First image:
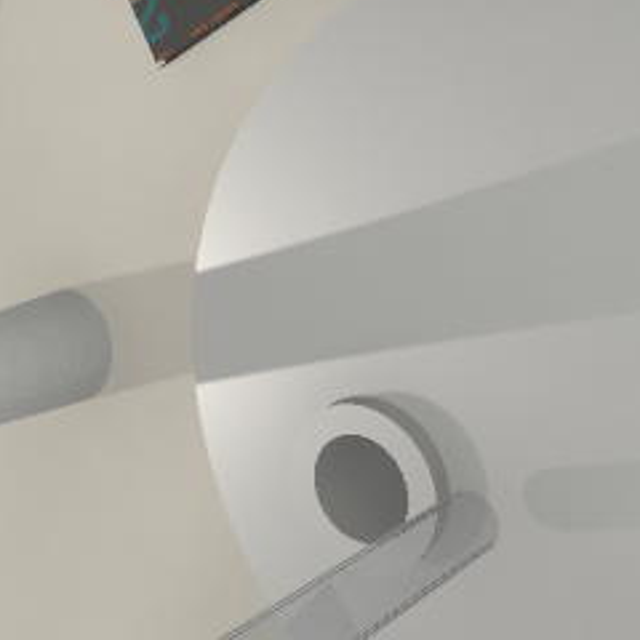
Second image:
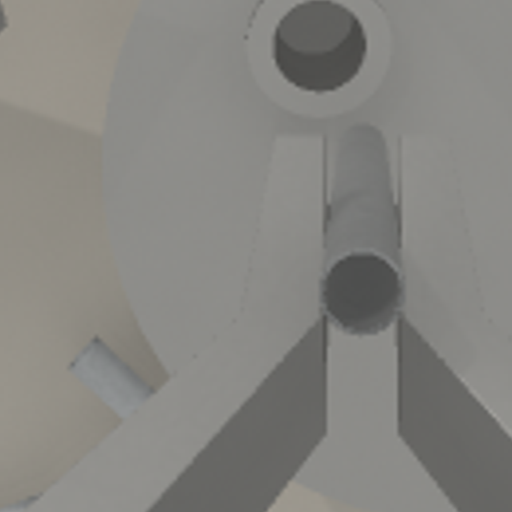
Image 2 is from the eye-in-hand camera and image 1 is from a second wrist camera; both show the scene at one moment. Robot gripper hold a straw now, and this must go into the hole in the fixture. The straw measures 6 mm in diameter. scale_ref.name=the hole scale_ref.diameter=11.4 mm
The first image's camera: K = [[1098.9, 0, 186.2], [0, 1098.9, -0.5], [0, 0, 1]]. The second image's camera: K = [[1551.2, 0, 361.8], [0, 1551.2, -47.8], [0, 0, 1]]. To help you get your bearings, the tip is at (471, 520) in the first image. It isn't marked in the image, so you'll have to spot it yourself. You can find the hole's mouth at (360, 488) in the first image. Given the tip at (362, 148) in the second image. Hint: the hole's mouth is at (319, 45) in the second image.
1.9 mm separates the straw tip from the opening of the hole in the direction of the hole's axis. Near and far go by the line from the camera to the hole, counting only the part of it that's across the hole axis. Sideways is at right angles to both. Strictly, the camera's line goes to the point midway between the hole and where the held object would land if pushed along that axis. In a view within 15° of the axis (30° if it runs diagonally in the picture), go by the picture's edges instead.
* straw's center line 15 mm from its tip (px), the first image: (390, 575)
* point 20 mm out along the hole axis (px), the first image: (261, 556)
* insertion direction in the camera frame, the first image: [0.59, 0.04, 0.81]
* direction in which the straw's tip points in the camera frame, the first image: [0.68, 0.02, 0.73]
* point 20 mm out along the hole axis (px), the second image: (324, 73)
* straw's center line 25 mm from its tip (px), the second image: (362, 175)
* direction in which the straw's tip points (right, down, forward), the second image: [0.00, 0.01, 1.00]
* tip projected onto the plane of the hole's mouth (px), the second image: (361, 144)
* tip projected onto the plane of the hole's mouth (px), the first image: (478, 514)
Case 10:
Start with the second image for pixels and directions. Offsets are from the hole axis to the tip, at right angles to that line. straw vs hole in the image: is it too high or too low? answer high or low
low
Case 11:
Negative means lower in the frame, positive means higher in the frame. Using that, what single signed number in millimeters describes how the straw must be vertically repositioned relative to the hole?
+12.4 mm
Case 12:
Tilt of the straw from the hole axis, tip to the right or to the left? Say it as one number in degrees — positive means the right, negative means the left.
3.2
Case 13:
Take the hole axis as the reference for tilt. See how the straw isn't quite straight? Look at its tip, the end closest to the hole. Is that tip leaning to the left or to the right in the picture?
Right
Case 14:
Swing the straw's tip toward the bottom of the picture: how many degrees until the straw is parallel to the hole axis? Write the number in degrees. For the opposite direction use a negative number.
-5.7
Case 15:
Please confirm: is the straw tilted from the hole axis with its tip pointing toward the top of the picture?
no
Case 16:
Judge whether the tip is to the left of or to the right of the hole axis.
right
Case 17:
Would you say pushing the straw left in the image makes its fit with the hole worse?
No
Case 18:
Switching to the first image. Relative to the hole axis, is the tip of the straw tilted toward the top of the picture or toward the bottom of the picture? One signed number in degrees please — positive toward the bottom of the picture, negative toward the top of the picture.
3.7
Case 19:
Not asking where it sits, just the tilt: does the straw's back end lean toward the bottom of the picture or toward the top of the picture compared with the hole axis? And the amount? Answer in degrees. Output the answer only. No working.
3.7° up
